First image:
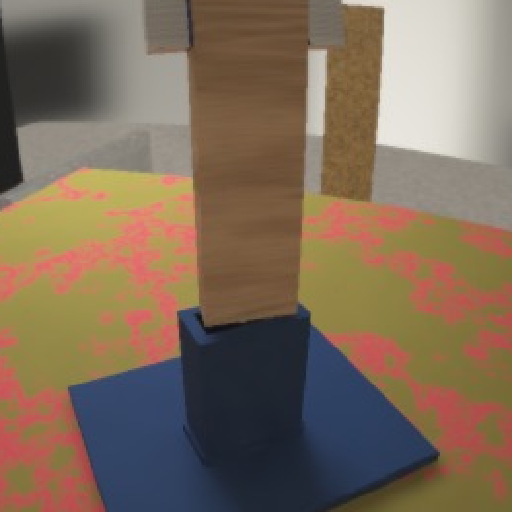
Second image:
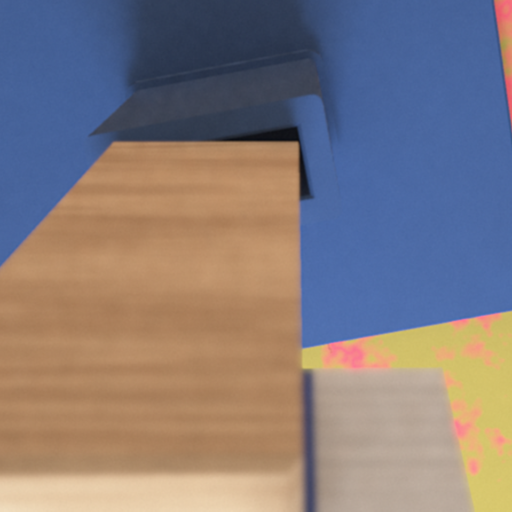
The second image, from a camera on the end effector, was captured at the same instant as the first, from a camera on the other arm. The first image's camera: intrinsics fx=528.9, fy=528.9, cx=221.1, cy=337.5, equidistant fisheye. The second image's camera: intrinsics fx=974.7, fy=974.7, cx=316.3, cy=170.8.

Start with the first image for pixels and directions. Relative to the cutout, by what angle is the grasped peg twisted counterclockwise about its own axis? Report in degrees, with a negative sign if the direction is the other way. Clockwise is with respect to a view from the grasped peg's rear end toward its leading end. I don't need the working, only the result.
-11

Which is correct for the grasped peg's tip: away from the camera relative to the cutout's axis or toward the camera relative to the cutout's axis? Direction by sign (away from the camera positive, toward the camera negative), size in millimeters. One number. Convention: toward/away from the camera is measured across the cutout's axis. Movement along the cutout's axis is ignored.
0

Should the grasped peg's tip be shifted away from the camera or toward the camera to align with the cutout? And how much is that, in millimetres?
0 mm
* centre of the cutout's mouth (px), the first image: (244, 312)
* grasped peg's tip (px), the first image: (247, 313)
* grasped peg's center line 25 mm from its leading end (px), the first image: (247, 258)
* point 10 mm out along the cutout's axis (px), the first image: (244, 291)
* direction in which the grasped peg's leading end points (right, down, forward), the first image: [0.02, 0.82, 0.58]
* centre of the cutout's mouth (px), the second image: (214, 178)
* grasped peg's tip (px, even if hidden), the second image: (207, 174)
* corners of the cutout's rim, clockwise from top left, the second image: (116, 160), (297, 126), (310, 195), (132, 228)
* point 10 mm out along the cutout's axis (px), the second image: (209, 190)
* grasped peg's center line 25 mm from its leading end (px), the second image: (195, 207)
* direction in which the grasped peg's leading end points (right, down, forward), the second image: [-0.02, -0.23, 0.97]
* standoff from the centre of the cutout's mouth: 0 mm
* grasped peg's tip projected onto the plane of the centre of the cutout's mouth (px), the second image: (207, 174)
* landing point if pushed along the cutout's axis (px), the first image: (247, 313)

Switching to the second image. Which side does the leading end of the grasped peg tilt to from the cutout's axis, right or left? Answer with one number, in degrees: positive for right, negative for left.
0
